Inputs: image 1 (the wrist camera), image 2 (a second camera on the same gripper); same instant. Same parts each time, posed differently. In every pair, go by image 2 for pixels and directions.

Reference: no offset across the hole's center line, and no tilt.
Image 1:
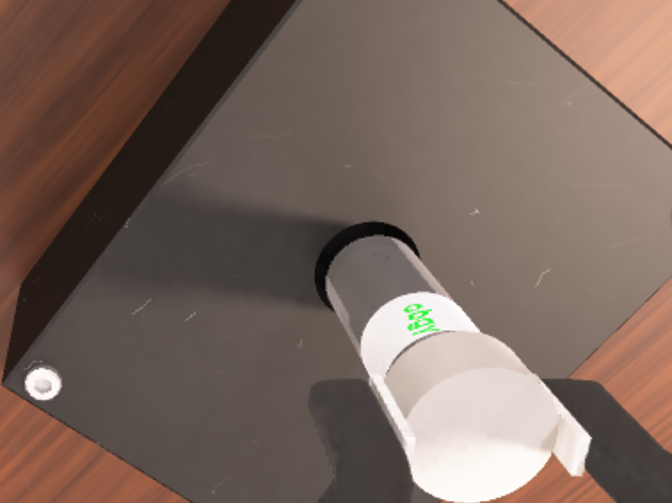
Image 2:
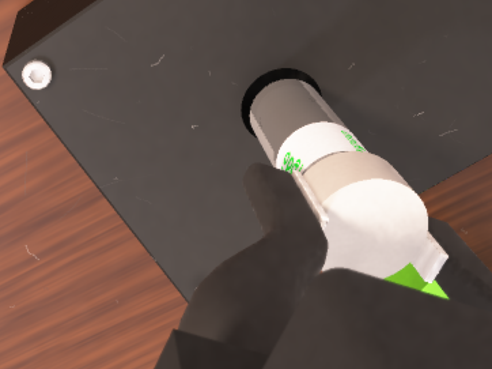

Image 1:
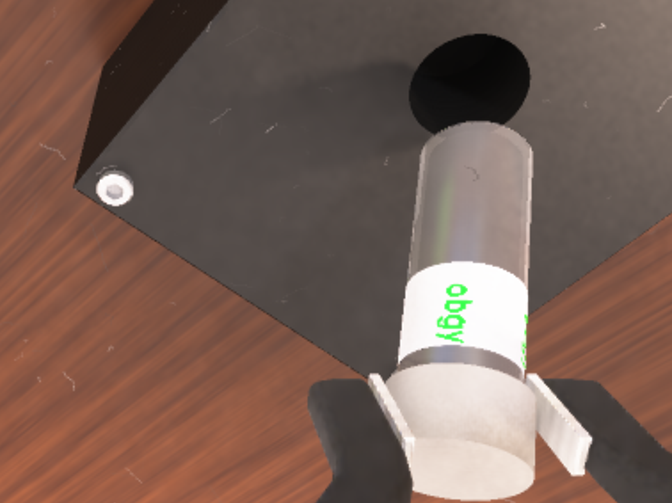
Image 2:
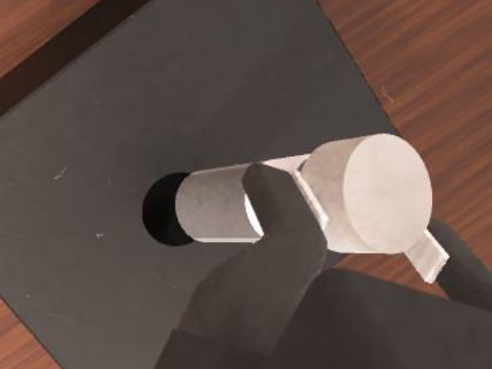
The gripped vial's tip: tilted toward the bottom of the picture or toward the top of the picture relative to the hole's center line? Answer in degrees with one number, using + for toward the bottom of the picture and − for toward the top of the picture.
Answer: 17
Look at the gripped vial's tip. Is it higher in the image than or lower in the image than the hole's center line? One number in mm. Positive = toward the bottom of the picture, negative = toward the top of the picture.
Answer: -4.1
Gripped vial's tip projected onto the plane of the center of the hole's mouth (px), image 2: [184, 192]
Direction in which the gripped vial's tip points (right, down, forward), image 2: [-0.41, 0.11, 0.90]

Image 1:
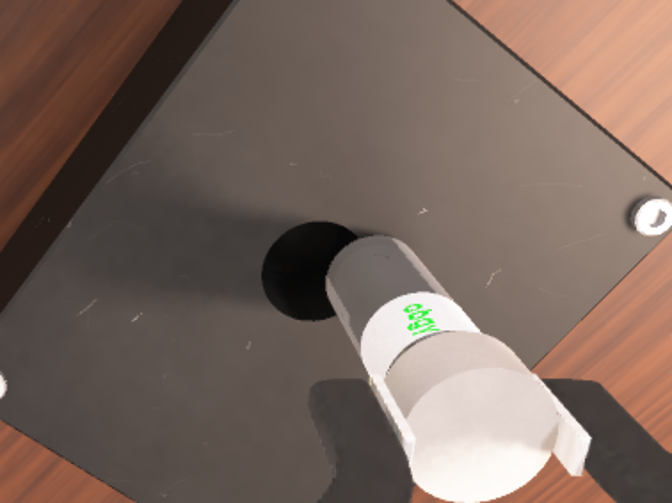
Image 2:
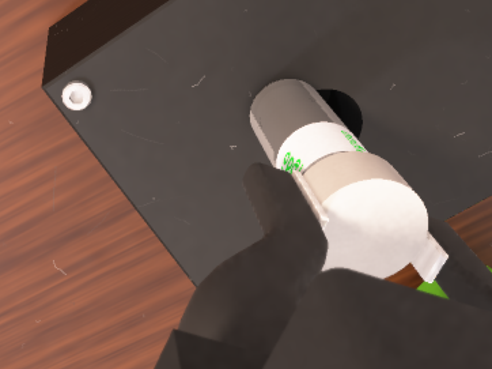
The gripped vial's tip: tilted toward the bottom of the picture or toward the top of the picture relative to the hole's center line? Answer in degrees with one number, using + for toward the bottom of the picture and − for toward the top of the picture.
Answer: 0
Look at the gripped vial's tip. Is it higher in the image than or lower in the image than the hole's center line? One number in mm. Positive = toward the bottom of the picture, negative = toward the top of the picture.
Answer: -3.9
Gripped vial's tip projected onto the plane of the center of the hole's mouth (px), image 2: [284, 110]
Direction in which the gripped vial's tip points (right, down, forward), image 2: [0.00, -0.41, 0.91]

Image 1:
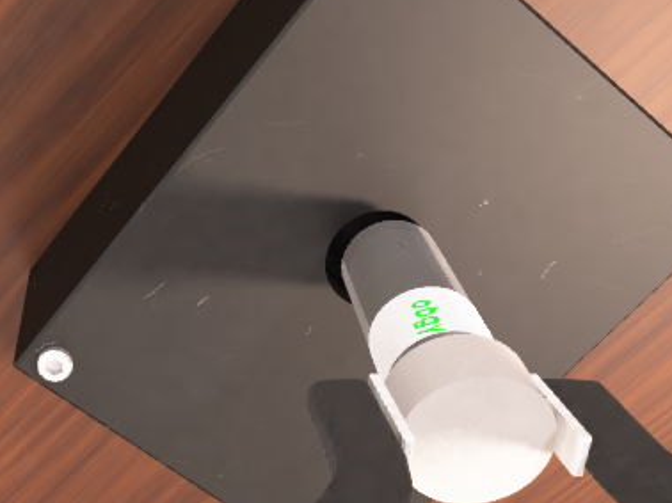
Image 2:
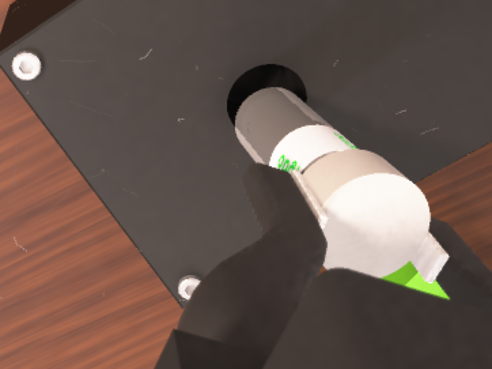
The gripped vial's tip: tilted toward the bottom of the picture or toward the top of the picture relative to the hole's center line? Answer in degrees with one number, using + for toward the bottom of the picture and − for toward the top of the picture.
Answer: 3
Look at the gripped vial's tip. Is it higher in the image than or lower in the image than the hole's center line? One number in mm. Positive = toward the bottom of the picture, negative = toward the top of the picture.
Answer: 1.9
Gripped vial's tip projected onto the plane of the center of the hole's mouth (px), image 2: [262, 110]
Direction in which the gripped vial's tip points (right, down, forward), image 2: [-0.07, -0.36, 0.93]
